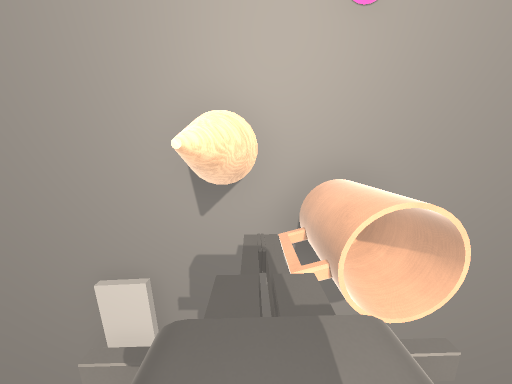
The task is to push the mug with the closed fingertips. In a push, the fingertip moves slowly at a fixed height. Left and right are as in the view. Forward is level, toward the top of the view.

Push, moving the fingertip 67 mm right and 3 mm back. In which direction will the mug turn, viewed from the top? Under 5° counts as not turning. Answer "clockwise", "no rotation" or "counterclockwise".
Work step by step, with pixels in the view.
The push goes from (260, 243) to (345, 245).
In the view, it goes mostly right.
The center of mass is at (349, 232). Projected to the push's height, it's at (366, 245).
The push's line passes through the center of mass.
Pushing right, through the center of mass, slides it with almost no turn.
Answer: no rotation

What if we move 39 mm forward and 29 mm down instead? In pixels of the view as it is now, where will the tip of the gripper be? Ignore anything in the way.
(258, 187)

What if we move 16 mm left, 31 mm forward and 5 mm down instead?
(239, 203)

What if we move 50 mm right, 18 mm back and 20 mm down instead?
(314, 251)

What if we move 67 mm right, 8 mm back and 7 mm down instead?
(341, 247)
